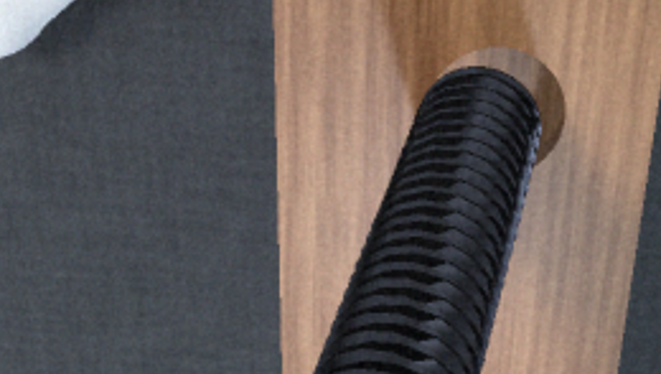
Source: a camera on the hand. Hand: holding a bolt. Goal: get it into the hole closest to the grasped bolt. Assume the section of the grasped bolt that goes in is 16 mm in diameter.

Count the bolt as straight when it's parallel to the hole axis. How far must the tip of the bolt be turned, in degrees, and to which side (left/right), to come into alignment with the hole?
9 degrees, left
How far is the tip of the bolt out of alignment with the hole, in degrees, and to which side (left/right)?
9 degrees, right
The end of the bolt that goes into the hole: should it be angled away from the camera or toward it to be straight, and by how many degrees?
Away from the camera, 4°
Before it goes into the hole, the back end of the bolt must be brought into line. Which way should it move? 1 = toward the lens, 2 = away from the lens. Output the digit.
1
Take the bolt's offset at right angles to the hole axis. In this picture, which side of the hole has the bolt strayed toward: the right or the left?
It has strayed toward the left.
